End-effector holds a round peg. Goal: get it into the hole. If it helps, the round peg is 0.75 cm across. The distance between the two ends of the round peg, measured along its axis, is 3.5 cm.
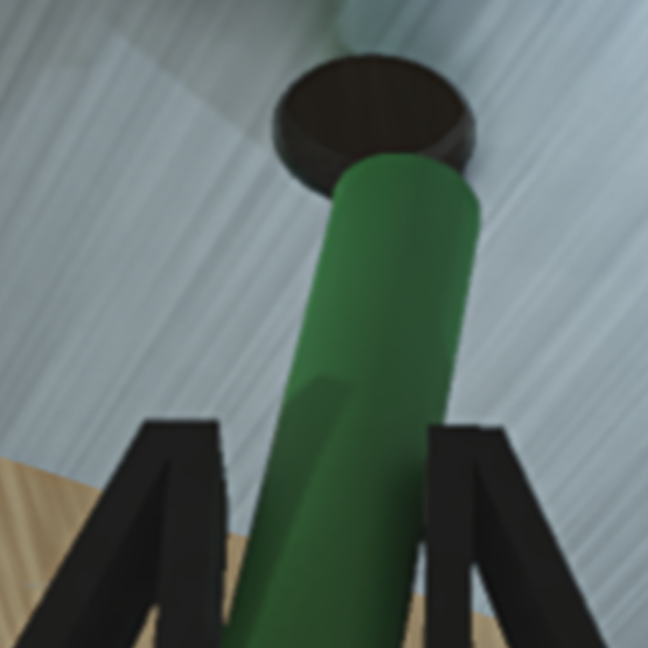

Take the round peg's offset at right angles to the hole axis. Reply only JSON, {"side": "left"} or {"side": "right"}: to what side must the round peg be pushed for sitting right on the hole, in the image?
{"side": "left"}
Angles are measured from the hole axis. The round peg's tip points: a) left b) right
b
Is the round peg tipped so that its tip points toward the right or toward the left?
Its tip points toward the right.
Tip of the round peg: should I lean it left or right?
Left.
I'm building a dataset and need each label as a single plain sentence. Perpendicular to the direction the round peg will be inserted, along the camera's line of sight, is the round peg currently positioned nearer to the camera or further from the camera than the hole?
It is positioned further from the camera.
